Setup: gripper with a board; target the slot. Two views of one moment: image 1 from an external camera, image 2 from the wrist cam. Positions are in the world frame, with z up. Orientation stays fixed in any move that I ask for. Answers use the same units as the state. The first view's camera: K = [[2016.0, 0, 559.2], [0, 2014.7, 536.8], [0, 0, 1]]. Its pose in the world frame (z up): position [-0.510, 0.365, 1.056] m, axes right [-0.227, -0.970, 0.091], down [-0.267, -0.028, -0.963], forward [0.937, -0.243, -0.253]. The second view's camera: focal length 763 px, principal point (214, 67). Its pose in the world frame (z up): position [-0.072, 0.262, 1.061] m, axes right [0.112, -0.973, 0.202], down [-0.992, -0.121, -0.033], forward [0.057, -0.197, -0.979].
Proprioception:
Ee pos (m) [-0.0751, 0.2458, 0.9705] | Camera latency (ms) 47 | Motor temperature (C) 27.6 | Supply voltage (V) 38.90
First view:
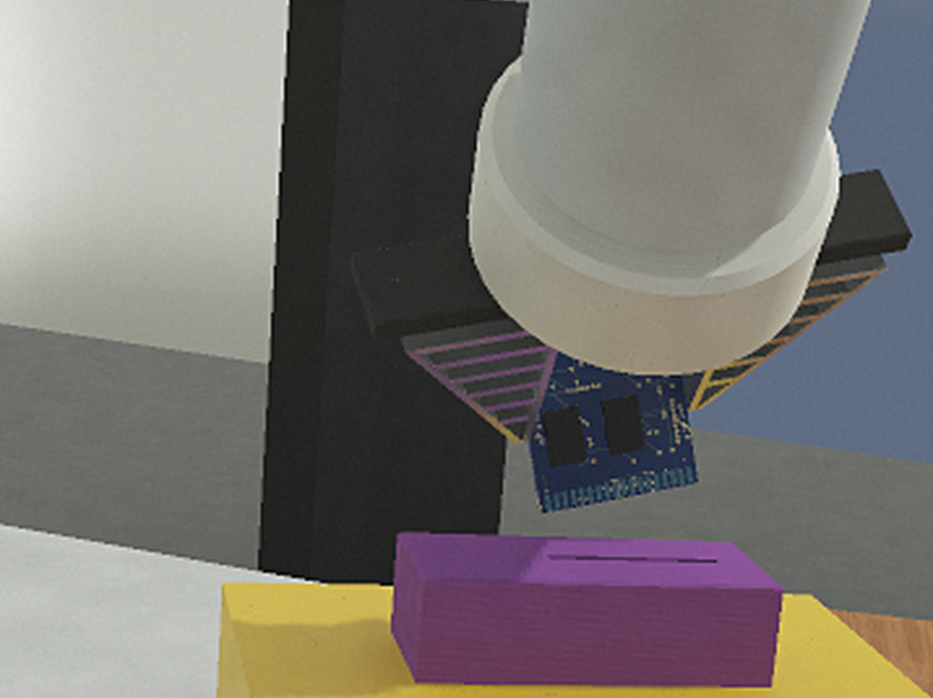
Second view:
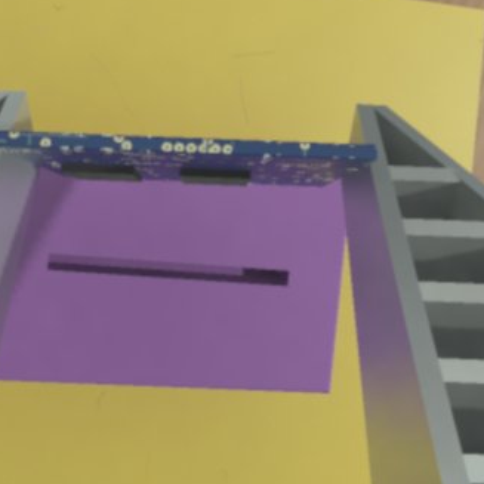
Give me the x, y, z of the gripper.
[-0.0751, 0.2458, 0.9705]
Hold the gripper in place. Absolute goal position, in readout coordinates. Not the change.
[-0.0751, 0.2458, 0.9705]
